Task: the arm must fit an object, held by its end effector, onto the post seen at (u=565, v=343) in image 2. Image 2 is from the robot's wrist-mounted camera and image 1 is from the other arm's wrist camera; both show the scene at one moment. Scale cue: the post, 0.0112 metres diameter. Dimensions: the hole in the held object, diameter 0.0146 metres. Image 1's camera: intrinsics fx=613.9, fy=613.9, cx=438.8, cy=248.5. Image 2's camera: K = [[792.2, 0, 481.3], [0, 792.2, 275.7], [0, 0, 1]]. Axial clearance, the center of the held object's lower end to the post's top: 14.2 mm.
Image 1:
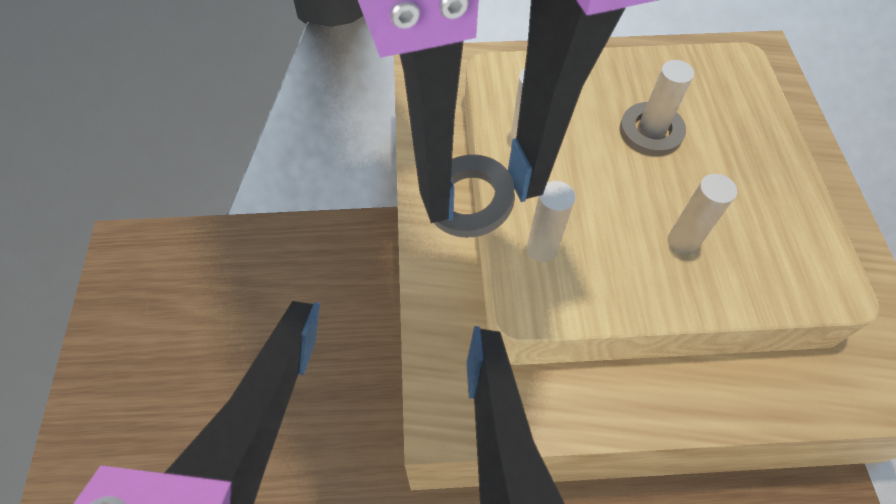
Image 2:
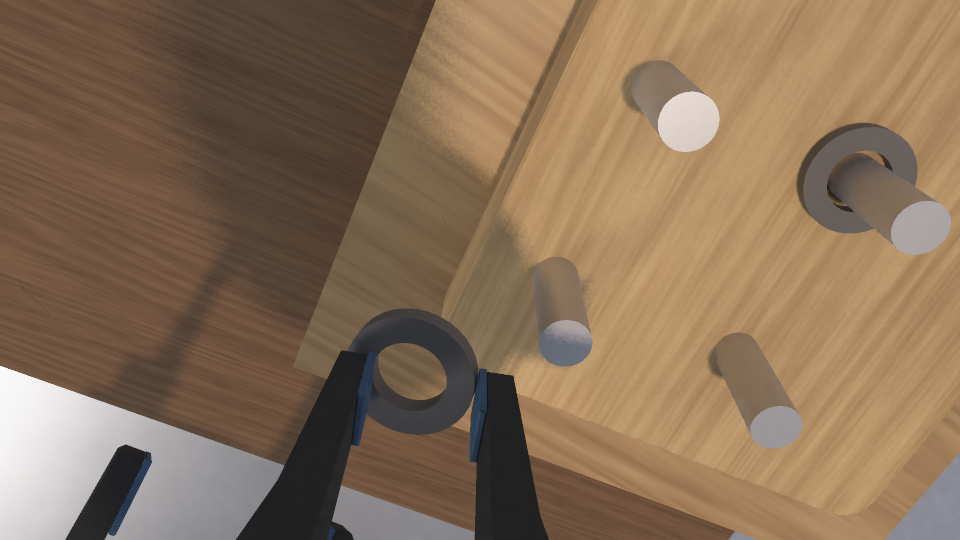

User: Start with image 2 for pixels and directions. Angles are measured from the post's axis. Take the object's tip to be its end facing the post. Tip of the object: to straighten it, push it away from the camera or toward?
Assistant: Toward

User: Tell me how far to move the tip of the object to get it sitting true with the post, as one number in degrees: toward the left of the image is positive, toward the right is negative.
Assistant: 9°

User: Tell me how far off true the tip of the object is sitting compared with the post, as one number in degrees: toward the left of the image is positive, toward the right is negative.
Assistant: -9°

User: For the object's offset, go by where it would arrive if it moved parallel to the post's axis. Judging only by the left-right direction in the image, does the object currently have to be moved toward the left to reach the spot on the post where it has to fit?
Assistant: No

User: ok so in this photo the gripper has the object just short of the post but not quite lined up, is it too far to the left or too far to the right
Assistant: too far to the left

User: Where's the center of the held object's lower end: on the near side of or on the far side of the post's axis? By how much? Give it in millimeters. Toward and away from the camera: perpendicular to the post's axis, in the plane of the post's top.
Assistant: 2 mm to the near side

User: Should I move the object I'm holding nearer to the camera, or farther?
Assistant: I should move it farther.
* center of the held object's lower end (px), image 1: [470, 199]
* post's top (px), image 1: [557, 195]
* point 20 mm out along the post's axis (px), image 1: [568, 155]
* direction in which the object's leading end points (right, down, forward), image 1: [0.16, 0.46, 0.87]
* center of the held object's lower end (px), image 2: [414, 367]
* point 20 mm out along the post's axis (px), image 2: [573, 397]
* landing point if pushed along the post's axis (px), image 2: [421, 331]
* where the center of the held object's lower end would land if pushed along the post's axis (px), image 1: [468, 226]

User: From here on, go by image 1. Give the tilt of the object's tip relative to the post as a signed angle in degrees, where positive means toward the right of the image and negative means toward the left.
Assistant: +9°

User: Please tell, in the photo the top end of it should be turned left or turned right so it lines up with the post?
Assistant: right

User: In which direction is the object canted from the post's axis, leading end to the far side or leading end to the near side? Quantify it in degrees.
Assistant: 4 degrees to the far side

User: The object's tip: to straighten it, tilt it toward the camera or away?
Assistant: Toward, by 4°.

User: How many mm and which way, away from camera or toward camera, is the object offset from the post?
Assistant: 17 mm toward the camera.
